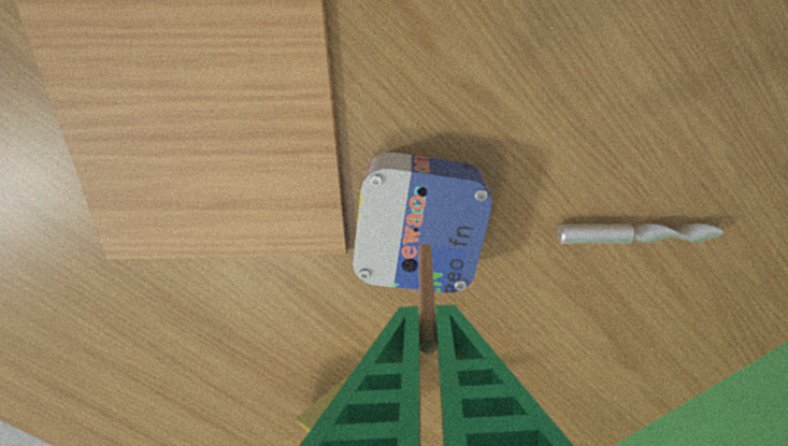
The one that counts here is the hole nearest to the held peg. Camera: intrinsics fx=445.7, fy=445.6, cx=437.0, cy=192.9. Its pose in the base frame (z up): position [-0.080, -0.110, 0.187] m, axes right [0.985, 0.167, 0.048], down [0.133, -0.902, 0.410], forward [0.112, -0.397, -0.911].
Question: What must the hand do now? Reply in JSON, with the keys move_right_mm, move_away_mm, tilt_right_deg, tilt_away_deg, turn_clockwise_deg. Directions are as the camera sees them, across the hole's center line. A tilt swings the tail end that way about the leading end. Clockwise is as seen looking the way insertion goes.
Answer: {"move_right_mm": -0.1, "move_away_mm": 0.0, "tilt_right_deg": 0, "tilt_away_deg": 0, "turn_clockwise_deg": 0}
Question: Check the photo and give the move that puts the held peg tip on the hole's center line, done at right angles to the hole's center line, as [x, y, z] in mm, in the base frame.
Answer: [-0.1, 0.0, 0.0]
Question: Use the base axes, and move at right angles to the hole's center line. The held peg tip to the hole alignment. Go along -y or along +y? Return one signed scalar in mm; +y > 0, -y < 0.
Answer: 0.0
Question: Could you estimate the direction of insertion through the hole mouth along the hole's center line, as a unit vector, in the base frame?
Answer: [0.00, 0.00, -1.00]
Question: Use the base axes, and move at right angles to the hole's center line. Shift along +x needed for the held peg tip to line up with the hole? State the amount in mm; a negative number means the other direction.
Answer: -0.1
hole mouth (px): (422, 191)
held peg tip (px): (425, 249)
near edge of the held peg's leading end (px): (424, 243)
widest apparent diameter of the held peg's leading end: 13 px
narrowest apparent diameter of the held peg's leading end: 11 px
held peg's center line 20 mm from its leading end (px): (426, 287)
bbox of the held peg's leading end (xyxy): [418, 243, 431, 254]
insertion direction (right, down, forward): [-0.05, -0.41, 0.91]
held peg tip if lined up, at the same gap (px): (424, 248)
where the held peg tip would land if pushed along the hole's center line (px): (422, 192)
